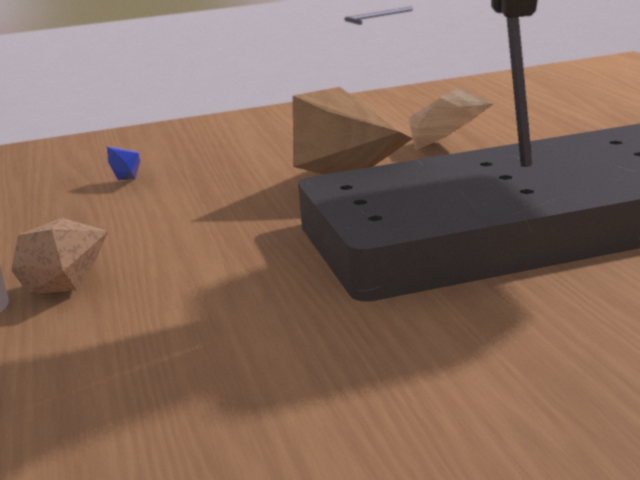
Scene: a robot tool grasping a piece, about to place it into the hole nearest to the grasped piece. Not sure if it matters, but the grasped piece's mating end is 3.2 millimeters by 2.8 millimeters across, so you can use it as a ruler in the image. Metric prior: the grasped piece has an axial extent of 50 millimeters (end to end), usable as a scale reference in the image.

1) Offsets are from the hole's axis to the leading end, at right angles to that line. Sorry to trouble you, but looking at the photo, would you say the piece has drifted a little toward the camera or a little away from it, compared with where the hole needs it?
toward
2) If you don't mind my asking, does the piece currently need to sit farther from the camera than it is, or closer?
farther
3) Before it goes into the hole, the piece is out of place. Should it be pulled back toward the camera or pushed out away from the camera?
Pushed out
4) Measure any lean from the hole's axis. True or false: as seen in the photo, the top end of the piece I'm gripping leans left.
True
